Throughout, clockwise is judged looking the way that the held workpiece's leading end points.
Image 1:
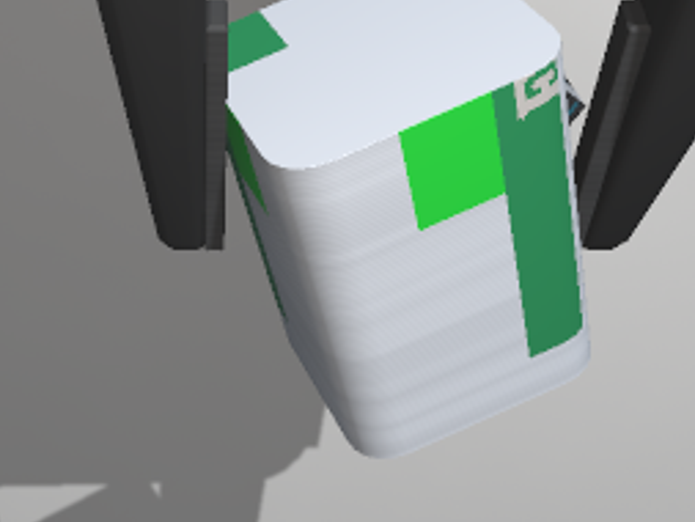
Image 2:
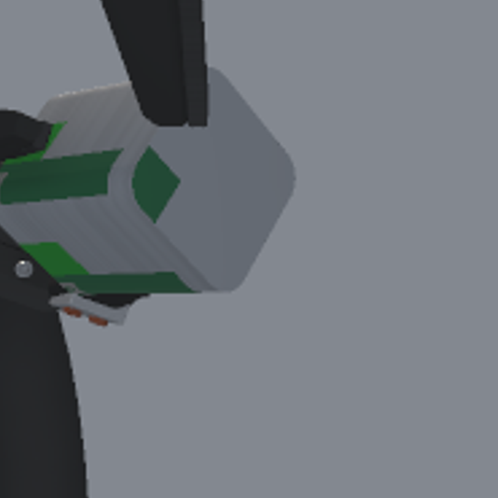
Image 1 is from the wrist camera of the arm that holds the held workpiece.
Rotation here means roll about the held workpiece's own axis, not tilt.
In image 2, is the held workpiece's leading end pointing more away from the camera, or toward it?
toward
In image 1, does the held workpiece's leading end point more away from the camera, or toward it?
away
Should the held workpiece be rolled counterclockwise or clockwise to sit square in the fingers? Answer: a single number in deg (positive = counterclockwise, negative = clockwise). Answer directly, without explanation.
-18
